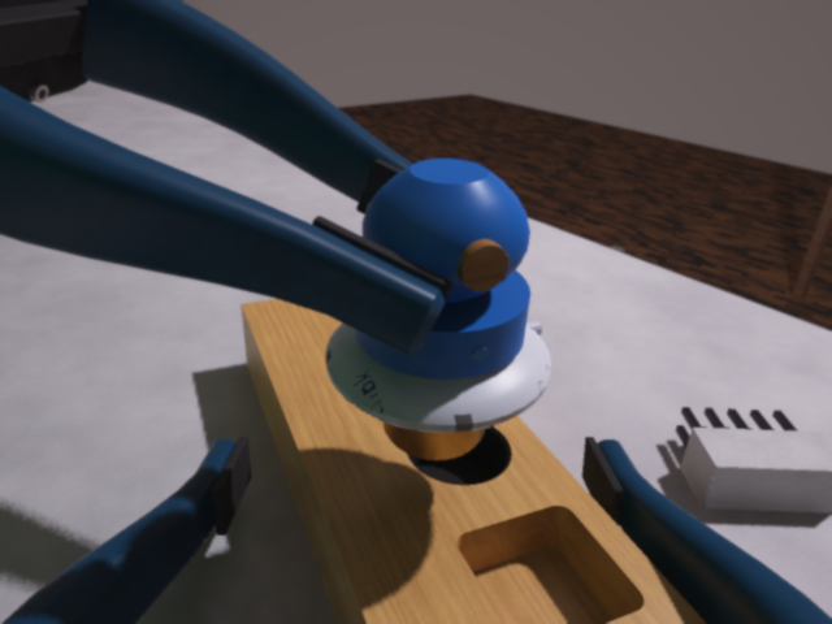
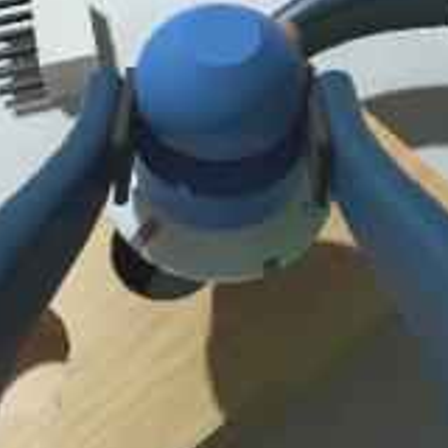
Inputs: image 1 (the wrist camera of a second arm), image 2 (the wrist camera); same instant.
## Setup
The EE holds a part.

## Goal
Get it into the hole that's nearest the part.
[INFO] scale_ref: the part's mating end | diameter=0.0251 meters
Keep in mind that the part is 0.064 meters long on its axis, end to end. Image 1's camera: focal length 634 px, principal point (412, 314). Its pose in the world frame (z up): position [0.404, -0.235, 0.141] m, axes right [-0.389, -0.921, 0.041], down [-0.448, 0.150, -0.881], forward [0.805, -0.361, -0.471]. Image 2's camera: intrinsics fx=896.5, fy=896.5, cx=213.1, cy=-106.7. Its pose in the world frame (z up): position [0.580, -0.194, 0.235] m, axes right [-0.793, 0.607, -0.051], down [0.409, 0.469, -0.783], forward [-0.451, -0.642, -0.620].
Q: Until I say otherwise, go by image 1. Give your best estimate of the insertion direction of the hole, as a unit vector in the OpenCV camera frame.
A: [-0.04, 0.88, 0.47]

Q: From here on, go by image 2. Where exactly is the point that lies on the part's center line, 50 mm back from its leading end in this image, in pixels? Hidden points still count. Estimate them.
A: (220, 84)

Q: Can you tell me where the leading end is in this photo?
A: (219, 223)

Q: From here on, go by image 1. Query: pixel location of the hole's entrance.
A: (458, 447)

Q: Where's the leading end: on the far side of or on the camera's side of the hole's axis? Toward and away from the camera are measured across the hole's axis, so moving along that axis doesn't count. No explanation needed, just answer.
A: Camera's side

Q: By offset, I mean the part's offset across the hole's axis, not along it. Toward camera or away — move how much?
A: 12.7 mm away from the camera.

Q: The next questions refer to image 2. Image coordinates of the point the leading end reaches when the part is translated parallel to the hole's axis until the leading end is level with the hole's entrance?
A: (222, 261)

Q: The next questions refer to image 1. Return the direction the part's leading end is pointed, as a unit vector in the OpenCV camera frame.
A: [-0.03, 0.86, 0.51]

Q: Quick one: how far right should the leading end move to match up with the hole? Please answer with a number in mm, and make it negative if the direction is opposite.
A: 6.9

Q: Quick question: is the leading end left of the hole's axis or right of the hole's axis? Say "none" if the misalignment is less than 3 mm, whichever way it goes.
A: Left

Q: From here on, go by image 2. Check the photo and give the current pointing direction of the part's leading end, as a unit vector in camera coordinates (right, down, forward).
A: [0.00, 0.79, 0.62]

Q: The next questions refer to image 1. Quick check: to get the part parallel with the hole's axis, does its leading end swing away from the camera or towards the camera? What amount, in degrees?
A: Towards, 2.9 deg

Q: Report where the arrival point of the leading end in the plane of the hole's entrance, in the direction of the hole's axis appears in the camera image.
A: (429, 476)

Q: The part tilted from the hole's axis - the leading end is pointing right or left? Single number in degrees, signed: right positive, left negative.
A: 0.4

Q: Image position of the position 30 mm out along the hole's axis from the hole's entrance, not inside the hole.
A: (467, 355)

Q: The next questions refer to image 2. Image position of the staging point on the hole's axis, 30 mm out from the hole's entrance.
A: (157, 173)

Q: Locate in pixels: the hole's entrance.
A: (168, 244)

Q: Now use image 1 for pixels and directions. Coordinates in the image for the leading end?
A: (433, 425)
